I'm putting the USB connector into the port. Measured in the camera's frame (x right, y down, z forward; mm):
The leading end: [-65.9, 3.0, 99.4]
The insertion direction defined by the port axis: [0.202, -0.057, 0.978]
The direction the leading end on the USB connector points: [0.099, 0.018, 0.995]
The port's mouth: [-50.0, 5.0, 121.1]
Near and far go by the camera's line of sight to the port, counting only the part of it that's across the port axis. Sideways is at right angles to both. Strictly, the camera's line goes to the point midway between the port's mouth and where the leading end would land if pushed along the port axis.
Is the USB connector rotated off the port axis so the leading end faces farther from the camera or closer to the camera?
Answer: Farther

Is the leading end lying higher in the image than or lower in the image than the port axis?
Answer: Higher

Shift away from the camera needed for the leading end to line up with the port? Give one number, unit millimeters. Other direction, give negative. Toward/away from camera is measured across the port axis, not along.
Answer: -10.7

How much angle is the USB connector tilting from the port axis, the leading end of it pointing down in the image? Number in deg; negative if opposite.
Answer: 4
